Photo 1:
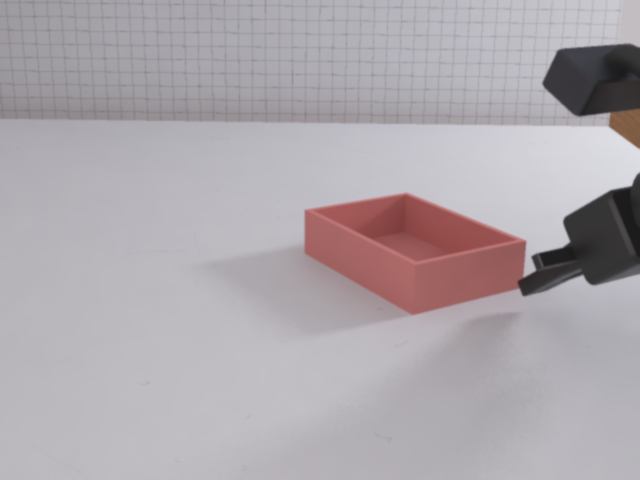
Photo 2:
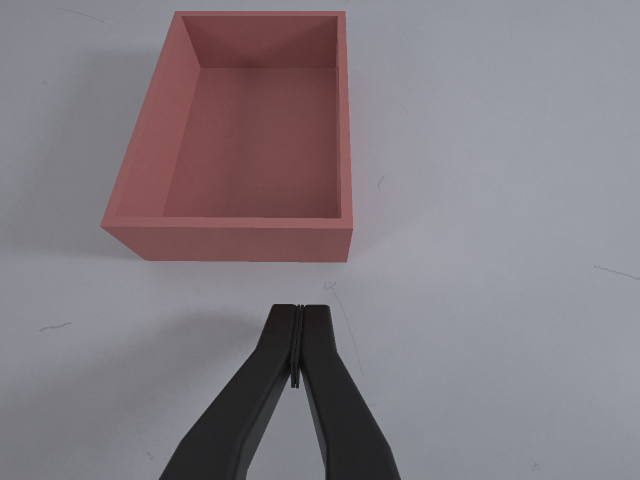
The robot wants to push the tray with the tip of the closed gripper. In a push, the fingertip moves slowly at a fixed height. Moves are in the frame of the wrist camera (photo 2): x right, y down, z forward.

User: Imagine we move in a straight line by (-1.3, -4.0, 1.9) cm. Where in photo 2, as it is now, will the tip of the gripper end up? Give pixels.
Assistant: (272, 209)

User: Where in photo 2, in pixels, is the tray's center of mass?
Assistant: (255, 133)

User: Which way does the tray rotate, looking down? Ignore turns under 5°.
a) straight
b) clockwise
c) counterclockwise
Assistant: a
